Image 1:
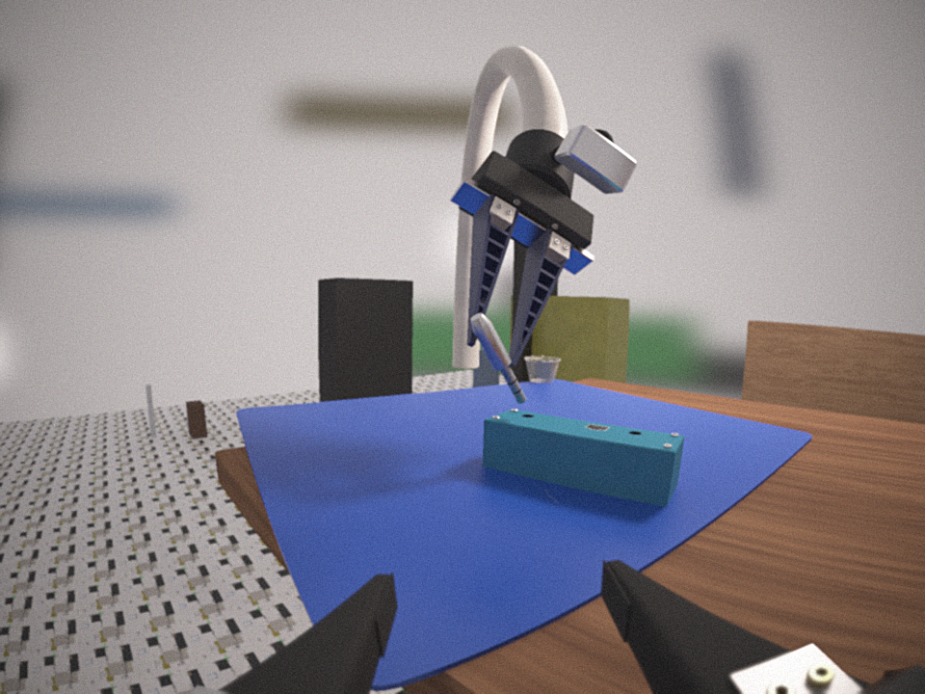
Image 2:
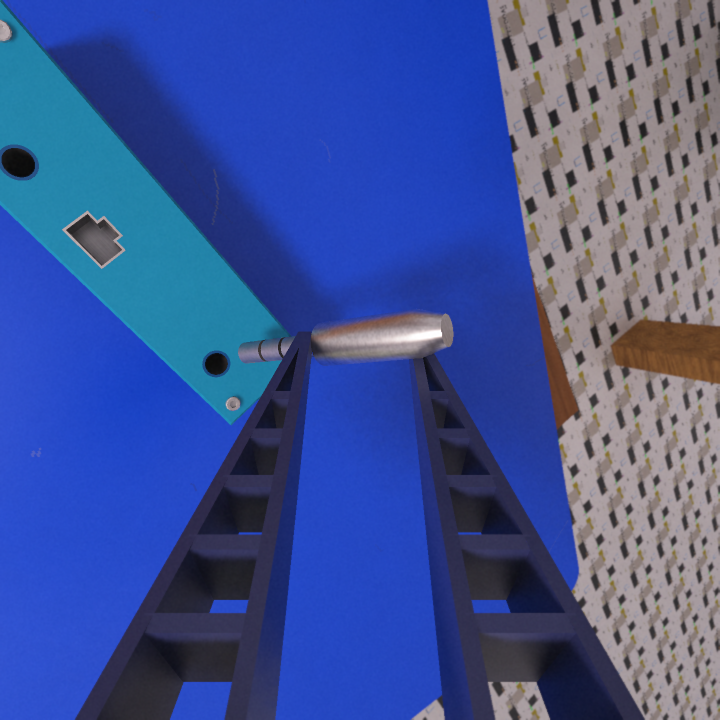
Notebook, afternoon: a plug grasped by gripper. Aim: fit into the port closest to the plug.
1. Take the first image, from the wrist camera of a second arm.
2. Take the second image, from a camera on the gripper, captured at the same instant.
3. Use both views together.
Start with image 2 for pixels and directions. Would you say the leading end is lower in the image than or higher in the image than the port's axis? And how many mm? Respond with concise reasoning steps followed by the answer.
Leading end at (243, 353), port at (216, 363)
Gap along the axis ≈ 11.2 mm
Pushed straight in, it lands at (236, 348)
Its miss has a component of 14.4 px toward the top of the picture
Scale that way ≈ 3.08 px/mm
Offset = 14.4 / 3.08 = 4.7 mm
So: 4.7 mm higher
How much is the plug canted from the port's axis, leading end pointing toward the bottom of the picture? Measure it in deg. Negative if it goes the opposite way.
10
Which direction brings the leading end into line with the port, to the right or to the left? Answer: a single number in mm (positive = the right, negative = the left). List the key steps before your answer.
Leading end at (243, 353), port at (216, 363)
Gap along the axis ≈ 11.2 mm
Pushed straight in, it lands at (236, 348)
Its miss has a component of 20.5 px to the right
Scale that way ≈ 3.2 px/mm
Offset = 20.5 / 3.2 = 6.4 mm
So: -6.4
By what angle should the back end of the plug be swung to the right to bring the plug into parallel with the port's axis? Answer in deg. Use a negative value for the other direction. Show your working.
Leading end at (243, 353)
50 mm back along its center line: (390, 336)
If it were straight, that would be at (297, 389)
The difference has a component of 109.2 px to the right
At about 4.06 px/mm, that's 109.2 / 4.06 = 26.9 mm
Its back end leans asin(26.9 / 50) = 33° that way, so its leading end points to the left
So: -33
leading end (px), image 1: (522, 401)
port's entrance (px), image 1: (528, 416)
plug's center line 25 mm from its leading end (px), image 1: (506, 370)
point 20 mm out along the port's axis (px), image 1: (529, 386)
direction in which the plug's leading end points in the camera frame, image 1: [0.46, 0.80, 0.38]
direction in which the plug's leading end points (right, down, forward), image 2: [-0.85, 0.07, 0.53]
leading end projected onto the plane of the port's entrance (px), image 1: (521, 418)
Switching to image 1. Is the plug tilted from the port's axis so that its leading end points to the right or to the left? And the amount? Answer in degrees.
25 deg right
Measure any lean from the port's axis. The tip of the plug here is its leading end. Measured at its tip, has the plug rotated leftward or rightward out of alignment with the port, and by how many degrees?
Rightward, 25°
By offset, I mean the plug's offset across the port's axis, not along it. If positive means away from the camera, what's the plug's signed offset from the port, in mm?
-6.8 mm
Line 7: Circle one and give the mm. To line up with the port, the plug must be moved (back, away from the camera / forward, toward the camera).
Back, away from the camera, 6.8 mm
